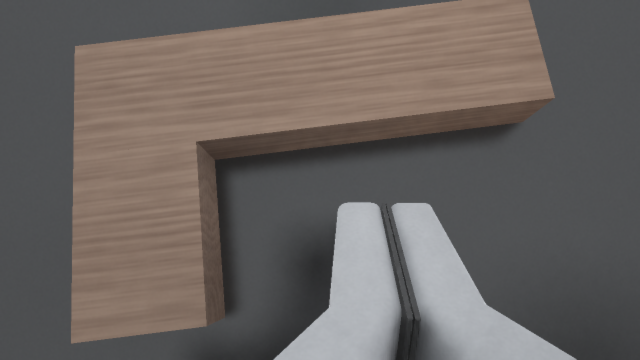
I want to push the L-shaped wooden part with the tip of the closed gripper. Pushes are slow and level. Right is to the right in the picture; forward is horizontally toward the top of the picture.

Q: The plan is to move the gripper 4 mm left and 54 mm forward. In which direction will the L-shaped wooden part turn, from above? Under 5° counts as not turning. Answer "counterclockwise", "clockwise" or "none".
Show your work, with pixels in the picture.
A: The push goes from (382, 245) to (356, 21).
In the picture, it goes mostly up.
The center of mass is at (270, 124). Projected to the push's height, it's at (268, 119).
The push's line passes right of the center of mass.
Pushing up, right of the center of mass, turns it counterclockwise.
Answer: counterclockwise
